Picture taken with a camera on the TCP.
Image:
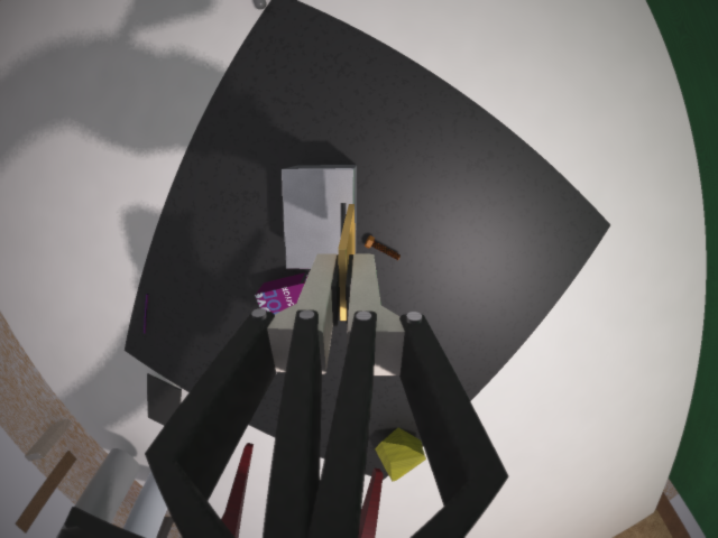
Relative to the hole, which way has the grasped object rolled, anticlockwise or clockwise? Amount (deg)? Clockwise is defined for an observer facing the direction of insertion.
0°
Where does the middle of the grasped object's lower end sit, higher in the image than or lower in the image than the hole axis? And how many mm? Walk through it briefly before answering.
Tip at (352, 231), hole at (343, 226)
Gap along the axis ≈ 43.4 mm
Pushed straight in, it lands at (354, 216)
Its miss has a component of 10.1 px toward the top of the picture
Scale that way ≈ 1.42 px/mm
Offset = 10.1 / 1.42 = 7.1 mm
=> higher, 7.1 mm
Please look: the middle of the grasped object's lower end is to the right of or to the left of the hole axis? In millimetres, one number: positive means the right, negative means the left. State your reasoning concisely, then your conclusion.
Tip at (352, 231), hole at (343, 226)
Gap along the axis ≈ 43.4 mm
Pushed straight in, it lands at (354, 216)
Its miss has a component of 11.5 px to the right
Scale that way ≈ 1.45 px/mm
Offset = 11.5 / 1.45 = 7.9 mm
=> 7.9
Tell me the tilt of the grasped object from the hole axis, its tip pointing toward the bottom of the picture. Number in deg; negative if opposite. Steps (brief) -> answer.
Tip at (352, 231)
50 mm back along its center line: (345, 273)
If it were straight, that would be at (346, 260)
The difference has a component of 13.1 px toward the bottom of the picture
At about 2.21 px/mm, that's 13.1 / 2.21 = 5.9 mm
Its tail end leans asin(5.9 / 50) = 7° that way, so its tip points toward the top of the picture
=> -7
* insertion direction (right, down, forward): [0.02, -0.34, 0.94]
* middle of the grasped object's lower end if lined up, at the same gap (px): (338, 243)
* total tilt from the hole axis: 7°
